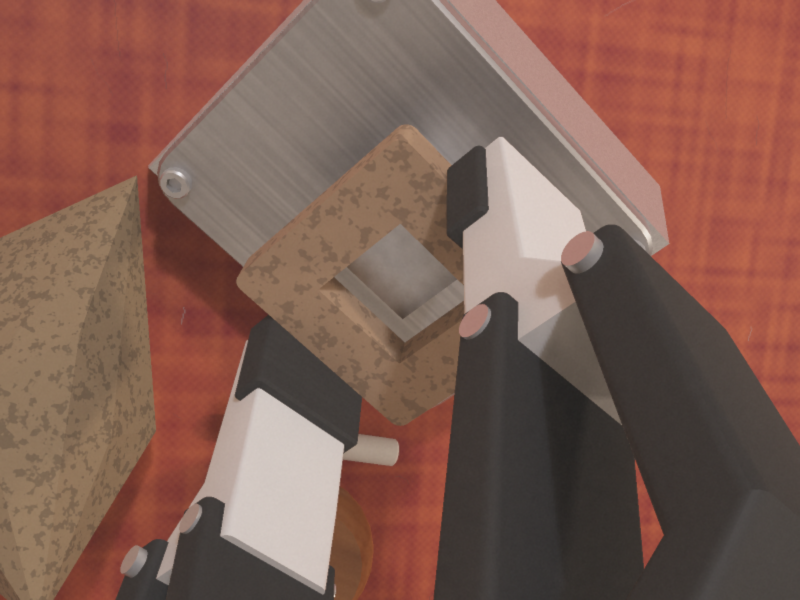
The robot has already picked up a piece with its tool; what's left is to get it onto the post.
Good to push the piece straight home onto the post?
Yes. It's lined up and straight, so guide it straight on.

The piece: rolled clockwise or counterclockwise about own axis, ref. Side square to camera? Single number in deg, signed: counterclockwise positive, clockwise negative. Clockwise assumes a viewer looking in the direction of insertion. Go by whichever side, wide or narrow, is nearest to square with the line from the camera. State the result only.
-32
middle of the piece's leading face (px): (405, 277)
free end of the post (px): (403, 266)
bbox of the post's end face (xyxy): [340, 210, 466, 319]
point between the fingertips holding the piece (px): (401, 282)
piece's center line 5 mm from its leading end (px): (401, 292)
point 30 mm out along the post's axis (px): (371, 372)
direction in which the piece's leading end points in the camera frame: [0.16, -0.54, 0.82]
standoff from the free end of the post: 2 mm
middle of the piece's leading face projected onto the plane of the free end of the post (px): (407, 271)
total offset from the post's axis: 1 mm
